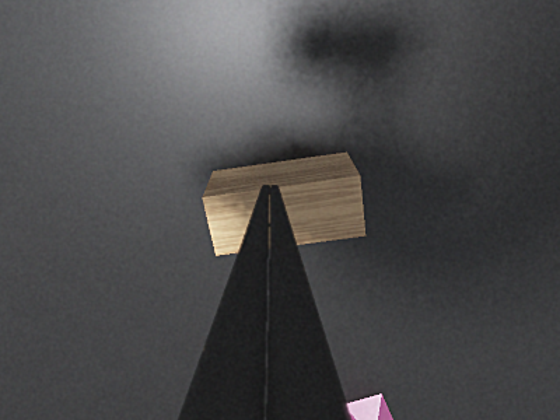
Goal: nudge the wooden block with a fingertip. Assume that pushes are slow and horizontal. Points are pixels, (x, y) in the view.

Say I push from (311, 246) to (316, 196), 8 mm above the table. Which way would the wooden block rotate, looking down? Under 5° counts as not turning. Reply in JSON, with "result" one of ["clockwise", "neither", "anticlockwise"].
{"result": "anticlockwise"}
